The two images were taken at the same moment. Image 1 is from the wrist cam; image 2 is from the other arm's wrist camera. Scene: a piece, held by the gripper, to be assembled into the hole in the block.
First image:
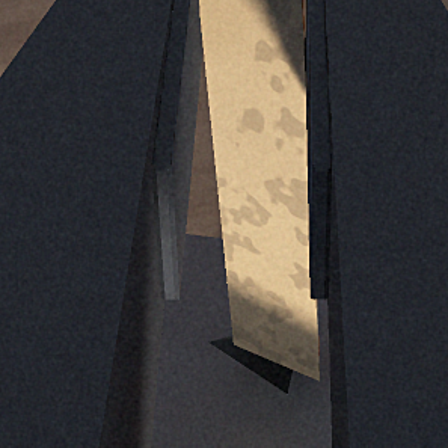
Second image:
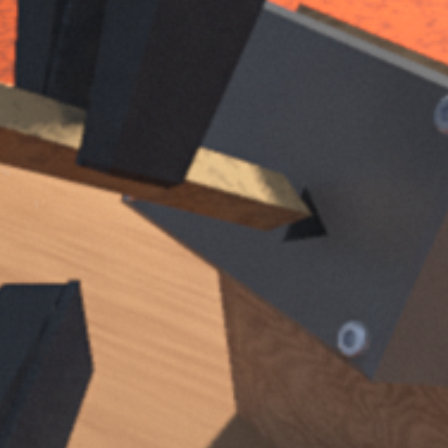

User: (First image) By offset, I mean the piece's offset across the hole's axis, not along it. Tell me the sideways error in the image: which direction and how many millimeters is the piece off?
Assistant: Right, 2.7 mm
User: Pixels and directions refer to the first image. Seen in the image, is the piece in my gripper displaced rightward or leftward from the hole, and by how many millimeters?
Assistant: Rightward, 2.7 mm
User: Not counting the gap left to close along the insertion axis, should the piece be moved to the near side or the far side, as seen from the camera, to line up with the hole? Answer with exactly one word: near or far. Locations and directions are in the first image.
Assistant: far
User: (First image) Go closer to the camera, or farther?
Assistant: Farther.
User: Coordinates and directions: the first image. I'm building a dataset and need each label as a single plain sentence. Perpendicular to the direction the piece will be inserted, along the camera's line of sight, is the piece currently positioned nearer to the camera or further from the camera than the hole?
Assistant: It is positioned nearer to the camera.
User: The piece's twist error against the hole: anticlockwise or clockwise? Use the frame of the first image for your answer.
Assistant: The twist error is anticlockwise.
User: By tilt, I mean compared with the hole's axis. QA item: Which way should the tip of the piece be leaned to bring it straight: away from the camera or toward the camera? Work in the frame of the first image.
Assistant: The tip should be leaned 2° toward the camera.
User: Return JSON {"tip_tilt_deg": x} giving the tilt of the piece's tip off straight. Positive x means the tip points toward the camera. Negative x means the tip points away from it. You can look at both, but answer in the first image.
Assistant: {"tip_tilt_deg": -2}
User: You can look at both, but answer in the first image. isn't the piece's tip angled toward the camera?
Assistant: no
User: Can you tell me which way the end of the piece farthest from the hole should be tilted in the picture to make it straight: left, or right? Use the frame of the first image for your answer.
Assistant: Right
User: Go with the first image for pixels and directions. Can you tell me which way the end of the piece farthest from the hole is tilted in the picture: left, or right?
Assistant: Left
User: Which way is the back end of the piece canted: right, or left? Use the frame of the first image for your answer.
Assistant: It's canted left.
